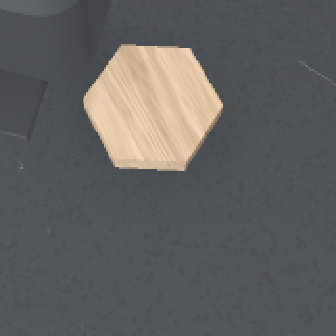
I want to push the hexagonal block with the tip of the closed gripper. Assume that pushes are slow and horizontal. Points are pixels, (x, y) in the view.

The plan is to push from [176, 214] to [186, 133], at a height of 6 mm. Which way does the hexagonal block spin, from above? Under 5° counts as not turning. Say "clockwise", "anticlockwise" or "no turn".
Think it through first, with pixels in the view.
In the view, it goes mostly up.
The center of mass is at [152, 107].
The push's line passes right of the center of mass.
Pushing up, right of the center of mass, turns it counterclockwise.
Answer: anticlockwise
